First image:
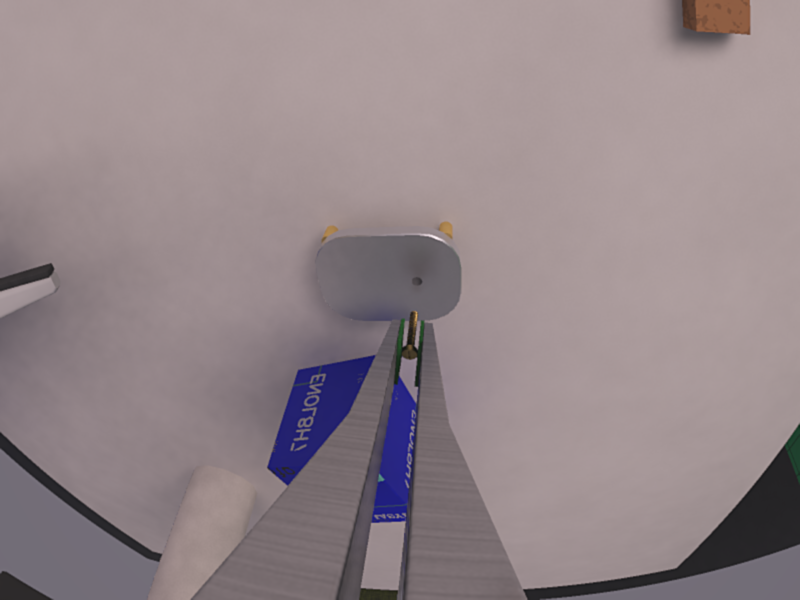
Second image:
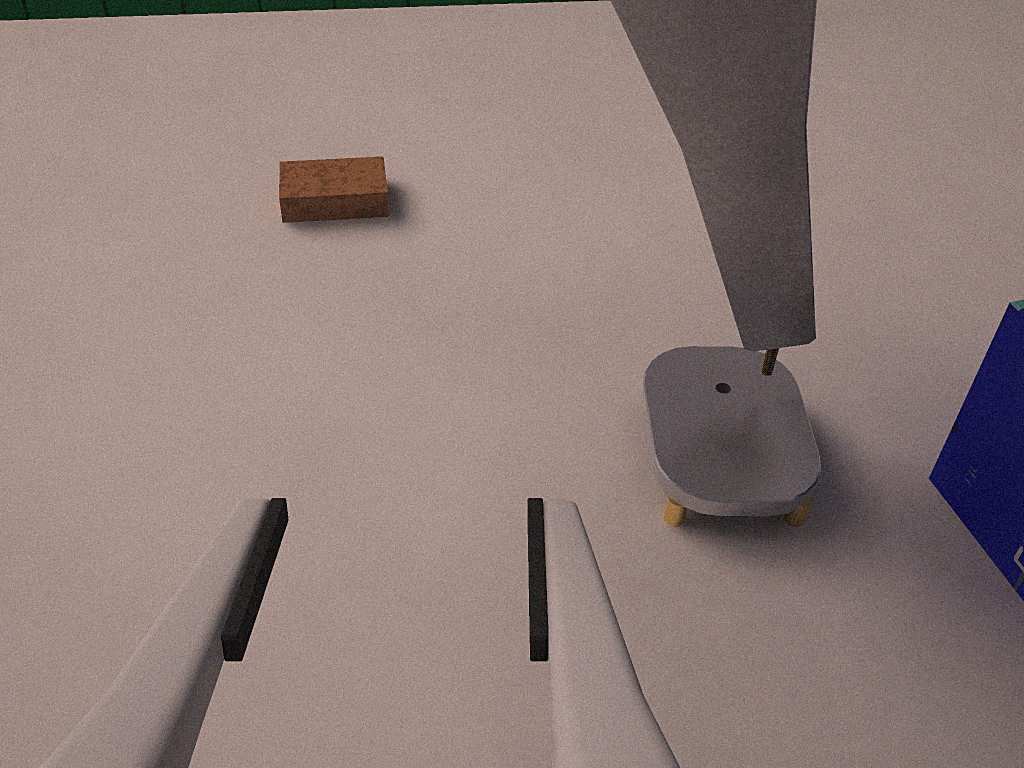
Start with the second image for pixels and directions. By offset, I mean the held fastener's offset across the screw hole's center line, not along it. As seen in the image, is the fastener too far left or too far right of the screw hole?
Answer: Too far right
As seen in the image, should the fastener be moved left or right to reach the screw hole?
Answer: Left
